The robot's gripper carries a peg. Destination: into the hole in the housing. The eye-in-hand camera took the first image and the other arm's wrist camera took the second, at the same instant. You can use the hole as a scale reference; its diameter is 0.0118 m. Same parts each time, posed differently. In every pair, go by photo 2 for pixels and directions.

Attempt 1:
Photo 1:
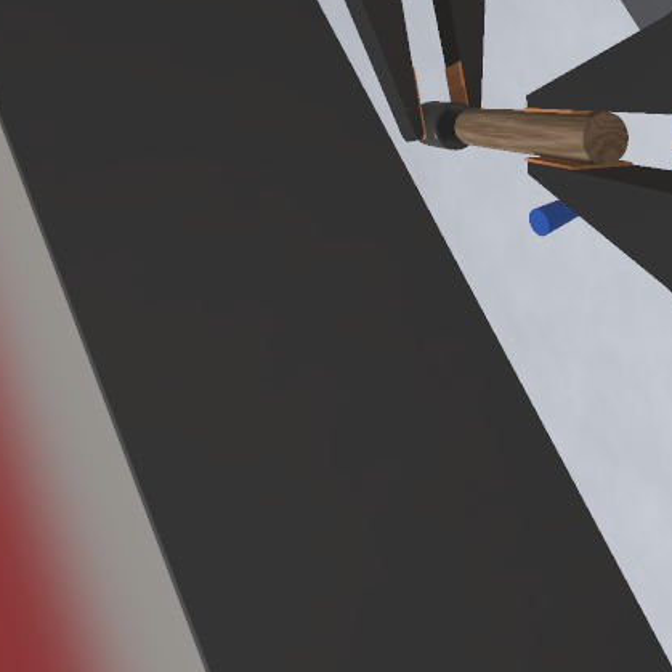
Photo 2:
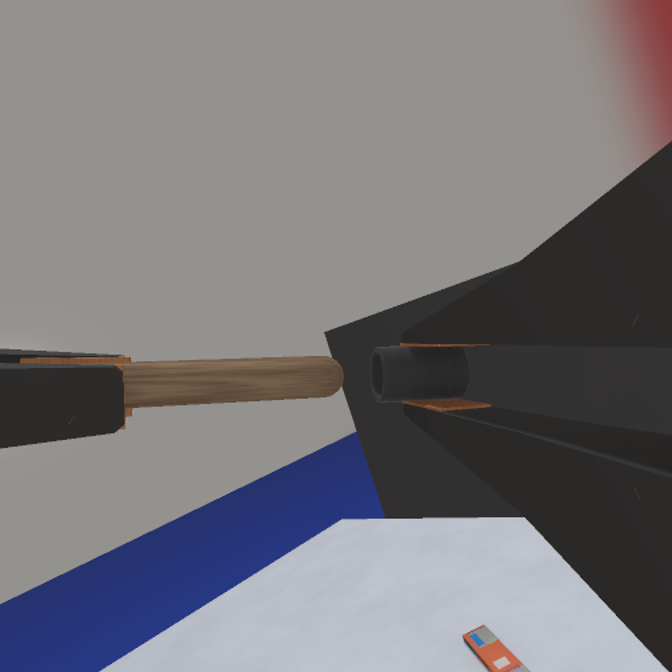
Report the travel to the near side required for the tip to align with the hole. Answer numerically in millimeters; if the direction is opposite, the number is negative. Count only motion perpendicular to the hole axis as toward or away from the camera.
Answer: -0.4
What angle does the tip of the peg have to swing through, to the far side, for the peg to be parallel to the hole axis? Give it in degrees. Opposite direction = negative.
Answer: 0
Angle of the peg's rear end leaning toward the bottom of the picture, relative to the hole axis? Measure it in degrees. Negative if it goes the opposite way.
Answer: 0
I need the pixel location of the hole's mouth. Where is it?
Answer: (376, 374)

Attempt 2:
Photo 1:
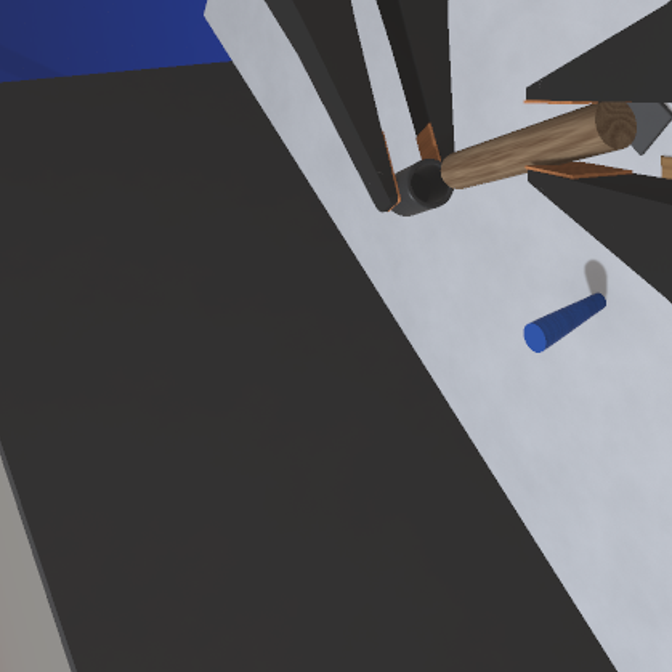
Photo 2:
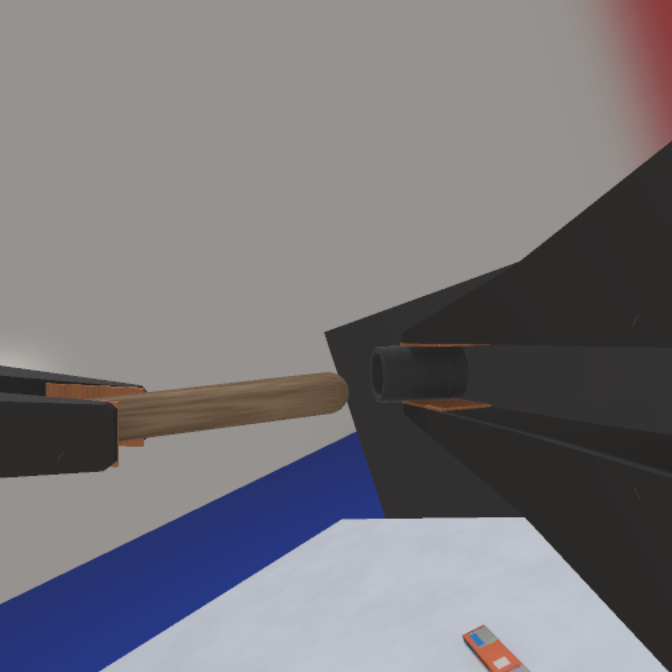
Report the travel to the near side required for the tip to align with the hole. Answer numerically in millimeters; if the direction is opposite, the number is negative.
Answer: -0.9
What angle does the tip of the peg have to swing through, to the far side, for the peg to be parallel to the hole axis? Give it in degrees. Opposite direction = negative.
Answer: 2
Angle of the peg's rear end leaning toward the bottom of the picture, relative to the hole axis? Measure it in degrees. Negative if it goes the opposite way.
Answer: 4
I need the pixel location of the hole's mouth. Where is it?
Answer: (376, 374)
